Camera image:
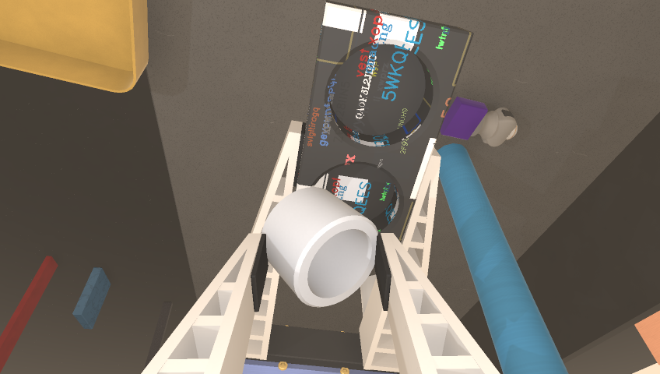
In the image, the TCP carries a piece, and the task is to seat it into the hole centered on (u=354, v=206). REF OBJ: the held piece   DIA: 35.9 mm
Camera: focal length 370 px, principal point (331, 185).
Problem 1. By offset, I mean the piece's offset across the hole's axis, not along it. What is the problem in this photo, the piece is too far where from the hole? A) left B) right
A
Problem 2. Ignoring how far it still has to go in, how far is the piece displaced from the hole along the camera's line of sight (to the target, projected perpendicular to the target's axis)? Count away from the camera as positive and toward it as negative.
+2.9 mm
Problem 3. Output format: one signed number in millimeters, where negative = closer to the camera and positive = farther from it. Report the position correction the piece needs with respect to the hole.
-2.9
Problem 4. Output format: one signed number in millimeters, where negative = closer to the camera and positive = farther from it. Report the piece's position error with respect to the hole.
2.9
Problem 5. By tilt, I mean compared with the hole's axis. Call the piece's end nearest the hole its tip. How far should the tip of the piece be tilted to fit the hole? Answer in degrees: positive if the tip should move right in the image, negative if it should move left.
+33.1°
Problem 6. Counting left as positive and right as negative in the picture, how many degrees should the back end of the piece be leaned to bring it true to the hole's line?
33.1°
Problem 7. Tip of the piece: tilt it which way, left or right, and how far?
33.1° to the right
